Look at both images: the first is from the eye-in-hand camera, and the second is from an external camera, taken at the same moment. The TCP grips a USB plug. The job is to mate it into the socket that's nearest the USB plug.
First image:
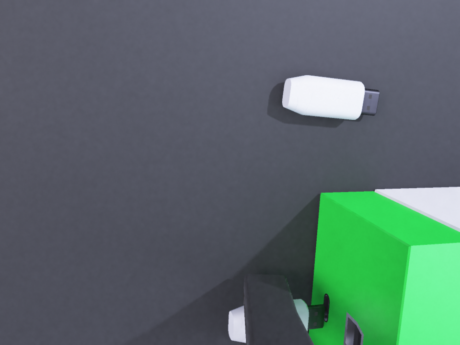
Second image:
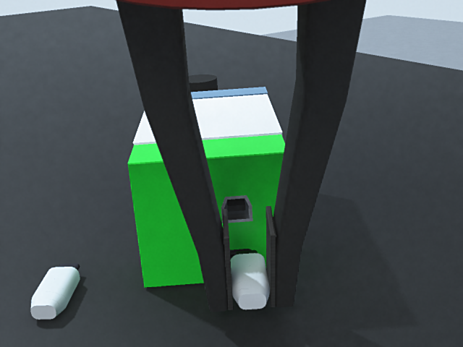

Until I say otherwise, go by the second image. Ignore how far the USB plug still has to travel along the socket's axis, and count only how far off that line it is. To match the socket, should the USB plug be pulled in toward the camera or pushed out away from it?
Pushed out
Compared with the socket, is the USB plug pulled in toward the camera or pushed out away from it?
Pulled in
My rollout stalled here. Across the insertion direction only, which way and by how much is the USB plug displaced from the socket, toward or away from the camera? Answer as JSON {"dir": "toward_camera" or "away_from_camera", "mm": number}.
{"dir": "toward_camera", "mm": 1}
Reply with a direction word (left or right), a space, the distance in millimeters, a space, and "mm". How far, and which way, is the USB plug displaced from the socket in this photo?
right 2 mm
